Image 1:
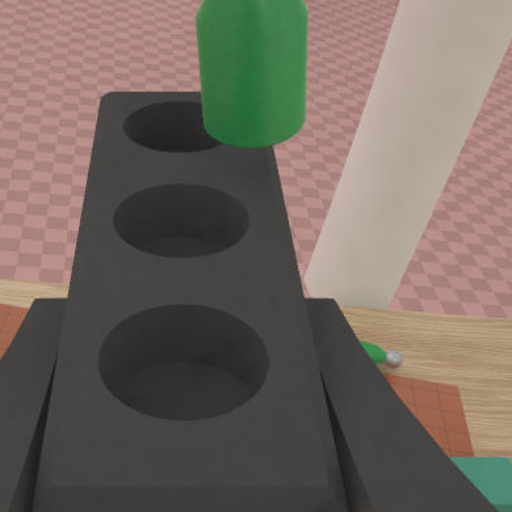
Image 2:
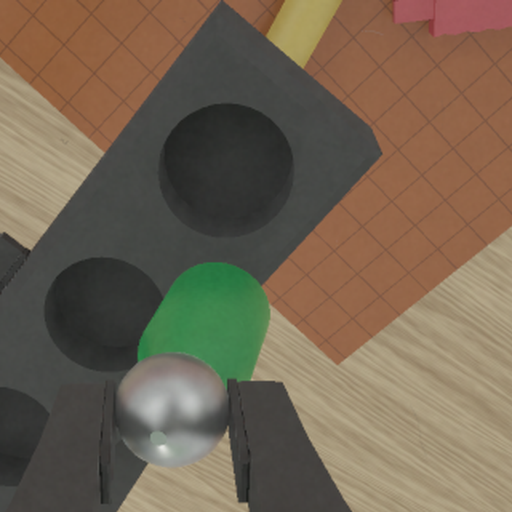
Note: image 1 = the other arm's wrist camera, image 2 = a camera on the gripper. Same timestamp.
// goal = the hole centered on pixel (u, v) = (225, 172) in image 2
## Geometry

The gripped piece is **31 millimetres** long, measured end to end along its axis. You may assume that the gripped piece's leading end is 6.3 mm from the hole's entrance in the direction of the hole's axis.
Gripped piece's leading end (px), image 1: (254, 122)
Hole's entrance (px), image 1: (180, 125)
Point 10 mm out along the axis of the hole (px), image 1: (180, 56)
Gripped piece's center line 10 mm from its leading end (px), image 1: (252, 47)
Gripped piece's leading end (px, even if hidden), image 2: (218, 310)
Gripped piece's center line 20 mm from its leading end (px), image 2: (182, 386)
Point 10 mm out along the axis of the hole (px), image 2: (221, 196)
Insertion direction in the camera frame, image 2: [0.12, -0.45, 0.88]
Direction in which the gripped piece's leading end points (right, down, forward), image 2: [0.26, -0.45, 0.85]
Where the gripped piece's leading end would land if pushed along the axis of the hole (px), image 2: (220, 291)
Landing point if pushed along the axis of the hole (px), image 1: (251, 167)
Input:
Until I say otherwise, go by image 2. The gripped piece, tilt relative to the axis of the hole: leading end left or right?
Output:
Right
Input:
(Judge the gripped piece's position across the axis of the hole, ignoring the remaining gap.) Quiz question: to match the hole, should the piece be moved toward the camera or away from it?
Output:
Toward it
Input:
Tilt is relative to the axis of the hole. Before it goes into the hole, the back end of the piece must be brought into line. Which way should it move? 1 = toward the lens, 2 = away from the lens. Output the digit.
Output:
1
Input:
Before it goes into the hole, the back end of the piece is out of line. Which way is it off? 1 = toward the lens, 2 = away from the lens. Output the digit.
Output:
2
